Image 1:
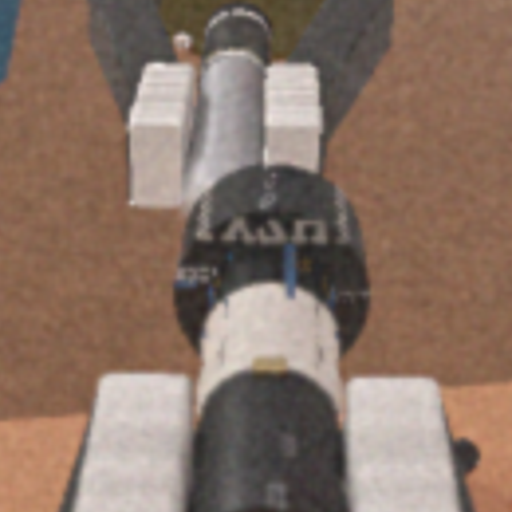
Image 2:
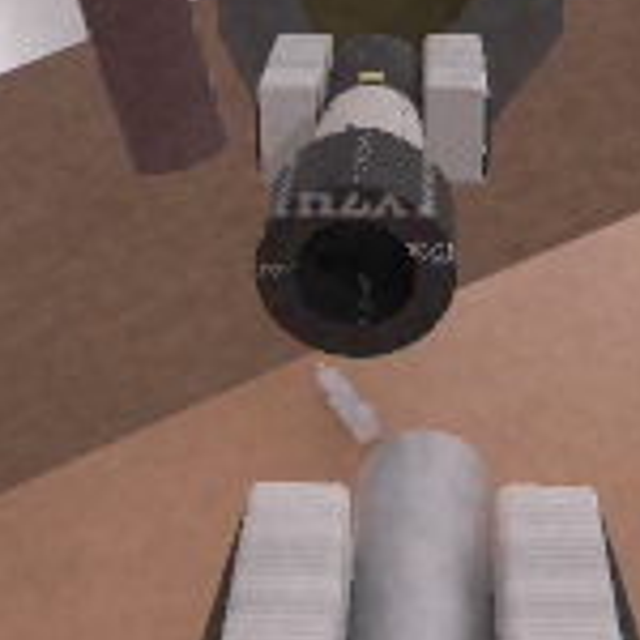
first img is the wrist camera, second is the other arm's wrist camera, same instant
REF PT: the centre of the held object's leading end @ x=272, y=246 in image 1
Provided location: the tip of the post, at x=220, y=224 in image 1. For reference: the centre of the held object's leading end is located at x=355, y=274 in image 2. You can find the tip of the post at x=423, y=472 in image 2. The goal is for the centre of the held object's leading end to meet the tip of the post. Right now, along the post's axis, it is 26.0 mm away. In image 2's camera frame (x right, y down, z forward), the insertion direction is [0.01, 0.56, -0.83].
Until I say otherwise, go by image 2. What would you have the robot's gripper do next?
Tilt the held object's back end 3.2 degrees away from the camera, pivoting on its leading end. Shift the held object 9.0 mm right and 10.1 mm away from the camera. Then guide it straight on.
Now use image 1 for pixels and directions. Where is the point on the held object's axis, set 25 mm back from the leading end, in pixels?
x=270, y=338
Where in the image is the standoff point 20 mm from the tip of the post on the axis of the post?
x=213, y=288
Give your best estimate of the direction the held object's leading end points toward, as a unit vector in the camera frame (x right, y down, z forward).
[-0.01, -0.51, 0.86]
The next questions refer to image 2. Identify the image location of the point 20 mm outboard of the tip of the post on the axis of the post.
x=423, y=376
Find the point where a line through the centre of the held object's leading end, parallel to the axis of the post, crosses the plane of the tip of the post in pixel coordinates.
x=342, y=388
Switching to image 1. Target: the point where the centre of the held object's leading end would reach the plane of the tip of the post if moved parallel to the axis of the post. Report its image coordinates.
x=274, y=164
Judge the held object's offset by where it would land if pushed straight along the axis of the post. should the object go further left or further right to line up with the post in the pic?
further left
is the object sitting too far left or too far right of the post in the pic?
too far right
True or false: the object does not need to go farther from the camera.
False
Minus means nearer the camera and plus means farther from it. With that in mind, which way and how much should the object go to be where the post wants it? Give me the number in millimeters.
+10.9 mm
